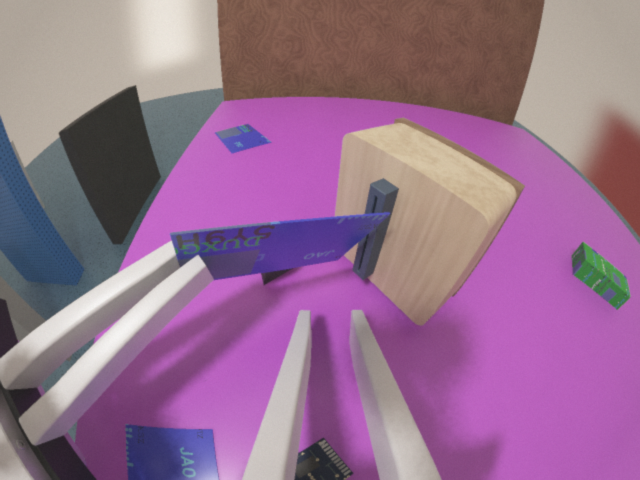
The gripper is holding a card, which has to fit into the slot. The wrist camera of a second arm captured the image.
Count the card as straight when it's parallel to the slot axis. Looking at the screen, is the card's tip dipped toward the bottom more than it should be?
Yes
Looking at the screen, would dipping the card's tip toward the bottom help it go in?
No
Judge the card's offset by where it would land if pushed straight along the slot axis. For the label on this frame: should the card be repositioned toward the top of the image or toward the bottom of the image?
Bottom
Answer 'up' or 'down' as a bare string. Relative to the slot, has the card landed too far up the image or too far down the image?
up
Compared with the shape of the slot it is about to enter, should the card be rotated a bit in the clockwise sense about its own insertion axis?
No
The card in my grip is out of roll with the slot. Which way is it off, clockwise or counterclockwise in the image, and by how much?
Clockwise, by 24°.
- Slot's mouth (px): (366, 239)
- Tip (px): (360, 240)
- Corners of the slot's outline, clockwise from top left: (374, 197), (376, 199), (359, 270), (357, 269)
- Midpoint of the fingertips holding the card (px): (199, 258)
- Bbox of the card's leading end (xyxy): [338, 213, 388, 259]
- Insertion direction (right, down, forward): [0.80, -0.41, 0.45]
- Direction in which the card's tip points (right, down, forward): [0.89, -0.11, 0.45]
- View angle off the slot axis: 54°
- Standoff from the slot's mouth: 4 mm
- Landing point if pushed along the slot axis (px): (365, 236)
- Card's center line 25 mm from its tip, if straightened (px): (320, 262)
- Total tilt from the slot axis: 18°
